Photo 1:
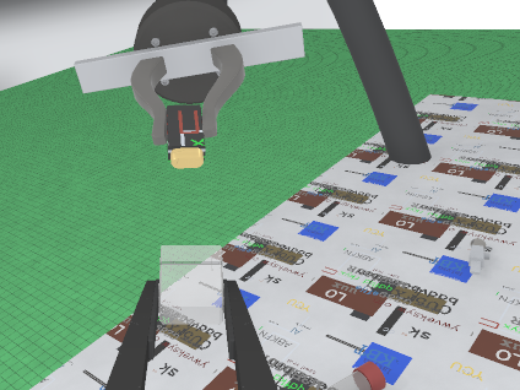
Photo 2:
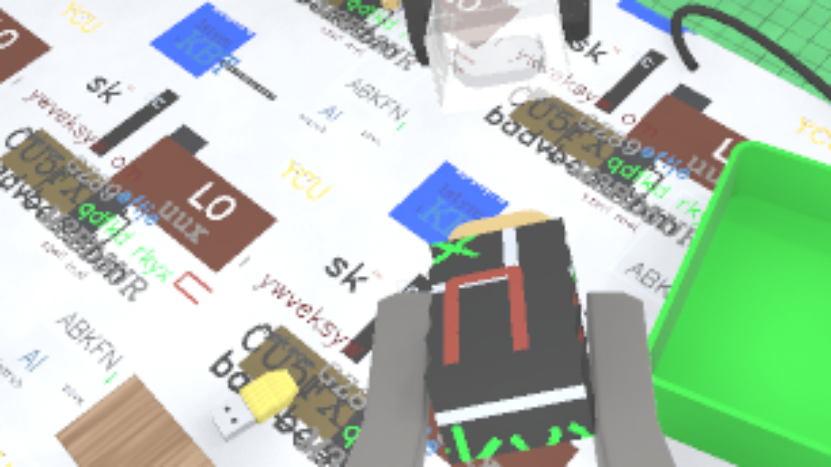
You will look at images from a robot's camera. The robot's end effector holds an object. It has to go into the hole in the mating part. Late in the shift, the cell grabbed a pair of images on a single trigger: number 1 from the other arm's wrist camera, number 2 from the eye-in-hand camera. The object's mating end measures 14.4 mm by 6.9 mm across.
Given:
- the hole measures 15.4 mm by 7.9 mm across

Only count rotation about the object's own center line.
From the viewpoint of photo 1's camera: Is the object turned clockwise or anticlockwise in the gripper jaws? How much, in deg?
12° clockwise

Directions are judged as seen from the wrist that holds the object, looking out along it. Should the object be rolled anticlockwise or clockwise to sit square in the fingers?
clockwise

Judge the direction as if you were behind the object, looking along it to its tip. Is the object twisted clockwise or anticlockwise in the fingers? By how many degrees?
12° anticlockwise

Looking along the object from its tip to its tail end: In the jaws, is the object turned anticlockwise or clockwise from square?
clockwise
